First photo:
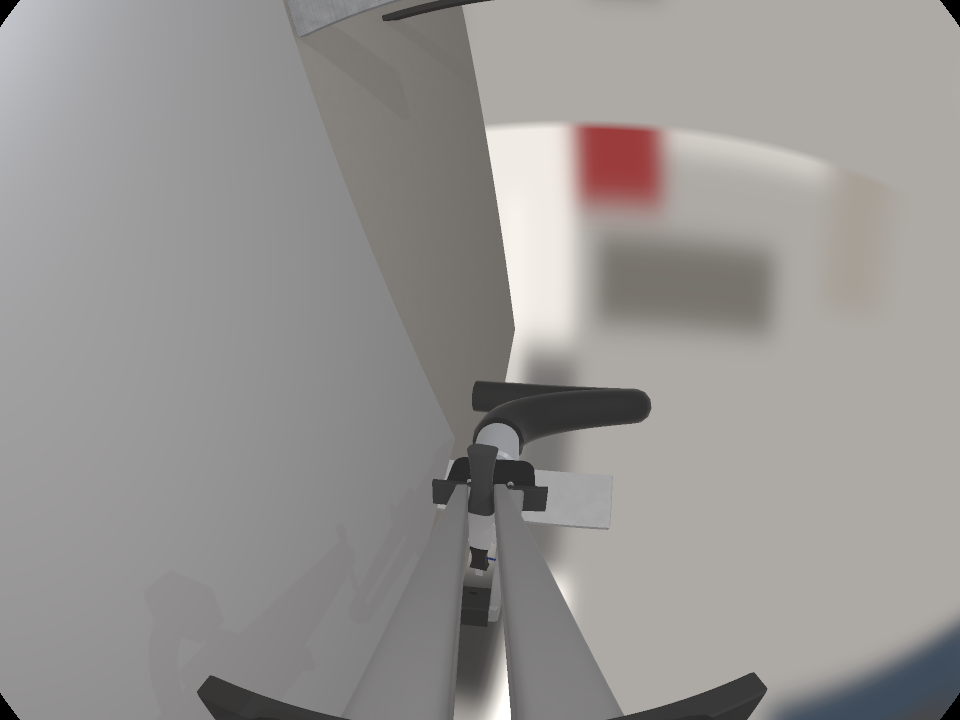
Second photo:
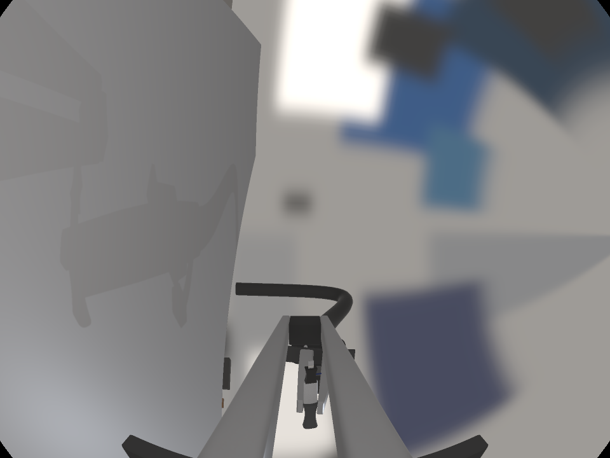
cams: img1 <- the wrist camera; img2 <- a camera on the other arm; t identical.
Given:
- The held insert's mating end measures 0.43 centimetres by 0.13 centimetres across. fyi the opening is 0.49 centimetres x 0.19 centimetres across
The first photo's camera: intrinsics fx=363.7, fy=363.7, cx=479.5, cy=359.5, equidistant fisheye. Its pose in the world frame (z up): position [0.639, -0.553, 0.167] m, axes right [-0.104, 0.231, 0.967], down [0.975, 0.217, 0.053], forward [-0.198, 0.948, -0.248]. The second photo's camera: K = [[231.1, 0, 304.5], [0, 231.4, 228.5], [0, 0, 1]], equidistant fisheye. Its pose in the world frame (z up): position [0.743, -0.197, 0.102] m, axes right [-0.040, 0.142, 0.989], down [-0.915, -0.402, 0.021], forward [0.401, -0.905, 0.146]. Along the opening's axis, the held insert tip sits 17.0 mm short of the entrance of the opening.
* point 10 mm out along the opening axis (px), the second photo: x=306, y=353
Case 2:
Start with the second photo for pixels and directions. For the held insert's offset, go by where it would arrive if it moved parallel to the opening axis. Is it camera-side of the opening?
No.
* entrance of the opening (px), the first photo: x=472, y=592
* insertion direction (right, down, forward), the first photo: [-0.02, 0.98, 0.20]
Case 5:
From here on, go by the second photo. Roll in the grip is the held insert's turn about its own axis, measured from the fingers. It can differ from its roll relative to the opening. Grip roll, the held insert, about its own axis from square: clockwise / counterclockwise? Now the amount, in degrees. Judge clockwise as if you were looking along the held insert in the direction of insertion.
Hard to tell from this view: somewhere between 44.0 degrees clockwise and 1.0 degrees clockwise. I'd look again from closer, or from another side.
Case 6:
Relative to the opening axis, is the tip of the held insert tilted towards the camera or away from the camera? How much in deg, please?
towards, 1.0 degrees
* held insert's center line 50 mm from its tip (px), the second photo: x=310, y=406
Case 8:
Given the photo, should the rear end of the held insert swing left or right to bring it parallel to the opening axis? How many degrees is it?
0.0 degrees
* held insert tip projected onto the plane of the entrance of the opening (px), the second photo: x=311, y=341
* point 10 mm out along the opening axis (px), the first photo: x=473, y=581
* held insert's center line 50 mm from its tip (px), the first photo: x=481, y=498
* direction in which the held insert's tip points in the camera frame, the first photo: [-0.02, 0.98, 0.22]
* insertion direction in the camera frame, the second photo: [0.00, -1.00, 0.01]
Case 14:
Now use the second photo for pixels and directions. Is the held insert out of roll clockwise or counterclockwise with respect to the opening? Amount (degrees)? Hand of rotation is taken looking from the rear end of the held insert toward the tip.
Hard to tell from this view: probably between 46.0 degrees clockwise and 3.0 degrees clockwise. I'd look again from closer, or from another side.
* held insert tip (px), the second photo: x=310, y=360
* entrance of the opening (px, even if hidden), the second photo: x=306, y=342
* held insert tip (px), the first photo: x=479, y=574
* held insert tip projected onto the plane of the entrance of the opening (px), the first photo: x=478, y=595
